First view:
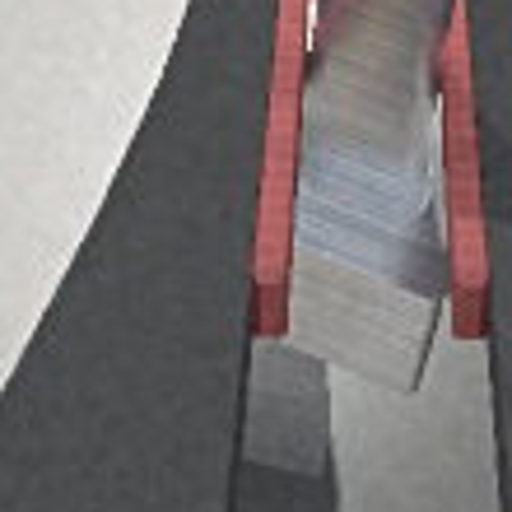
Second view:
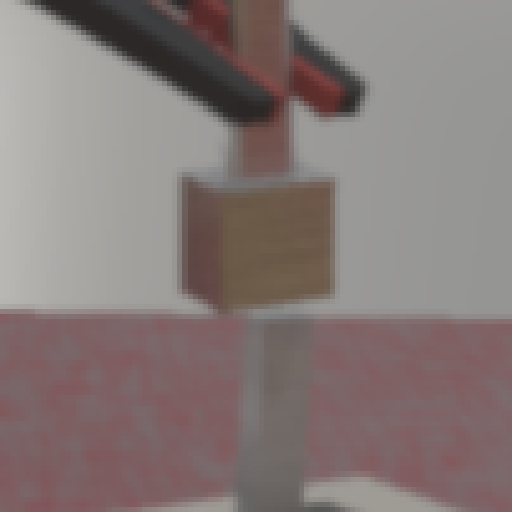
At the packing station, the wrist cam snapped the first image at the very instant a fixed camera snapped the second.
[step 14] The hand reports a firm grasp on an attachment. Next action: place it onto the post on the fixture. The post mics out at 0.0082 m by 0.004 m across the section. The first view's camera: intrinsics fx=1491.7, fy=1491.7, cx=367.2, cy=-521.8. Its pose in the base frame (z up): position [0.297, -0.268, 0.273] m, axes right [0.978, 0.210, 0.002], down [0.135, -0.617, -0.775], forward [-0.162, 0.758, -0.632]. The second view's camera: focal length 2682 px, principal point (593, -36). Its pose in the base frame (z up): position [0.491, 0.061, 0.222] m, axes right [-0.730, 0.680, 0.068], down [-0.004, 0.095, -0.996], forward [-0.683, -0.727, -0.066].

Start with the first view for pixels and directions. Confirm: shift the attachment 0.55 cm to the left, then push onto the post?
No. Swing the attachment's tail end 5° to the left, pivoting on its lower end. Roll it 8° anticlockwise, as seen from its tail end. Then make that move, and slide it straight on.
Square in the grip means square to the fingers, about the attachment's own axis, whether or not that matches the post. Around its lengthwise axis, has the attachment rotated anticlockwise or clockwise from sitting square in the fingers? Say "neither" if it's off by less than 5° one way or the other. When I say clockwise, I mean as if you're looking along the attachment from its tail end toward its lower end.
Clockwise
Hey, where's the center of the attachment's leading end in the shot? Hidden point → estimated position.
(337, 273)
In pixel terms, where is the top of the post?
(268, 298)
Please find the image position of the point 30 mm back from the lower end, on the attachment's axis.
(374, 65)
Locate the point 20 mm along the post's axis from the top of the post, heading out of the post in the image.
(257, 175)
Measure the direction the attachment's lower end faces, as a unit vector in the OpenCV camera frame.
[-0.09, 0.78, 0.62]
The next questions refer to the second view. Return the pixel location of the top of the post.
(280, 315)
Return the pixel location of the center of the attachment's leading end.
(256, 295)
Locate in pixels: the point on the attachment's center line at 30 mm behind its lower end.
(258, 69)
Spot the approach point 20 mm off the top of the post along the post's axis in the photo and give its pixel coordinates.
(289, 165)
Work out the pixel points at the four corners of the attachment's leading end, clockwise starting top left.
(176, 292), (290, 275), (337, 298), (221, 315)
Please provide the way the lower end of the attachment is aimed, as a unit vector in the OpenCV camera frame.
[-0.03, 0.99, 0.15]
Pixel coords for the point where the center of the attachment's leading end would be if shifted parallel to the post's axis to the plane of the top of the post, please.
(255, 320)
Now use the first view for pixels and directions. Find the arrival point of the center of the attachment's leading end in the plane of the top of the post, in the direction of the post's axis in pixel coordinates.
(338, 292)
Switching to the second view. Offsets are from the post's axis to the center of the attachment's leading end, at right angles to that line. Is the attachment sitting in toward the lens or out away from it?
in
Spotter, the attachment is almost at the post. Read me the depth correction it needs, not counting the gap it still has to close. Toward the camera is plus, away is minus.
-4.4 mm
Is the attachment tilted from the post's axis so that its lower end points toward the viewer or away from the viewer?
Away
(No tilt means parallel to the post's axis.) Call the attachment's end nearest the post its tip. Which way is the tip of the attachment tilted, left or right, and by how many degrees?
Right, 3 degrees
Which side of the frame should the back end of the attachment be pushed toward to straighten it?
Right
